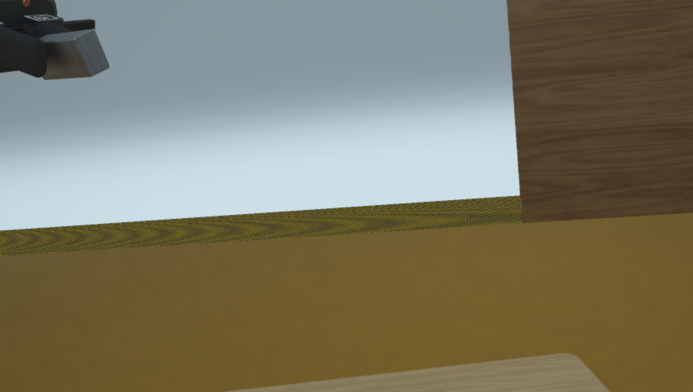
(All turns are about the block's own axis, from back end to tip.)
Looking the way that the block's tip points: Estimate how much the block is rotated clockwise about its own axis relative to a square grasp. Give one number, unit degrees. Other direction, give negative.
16
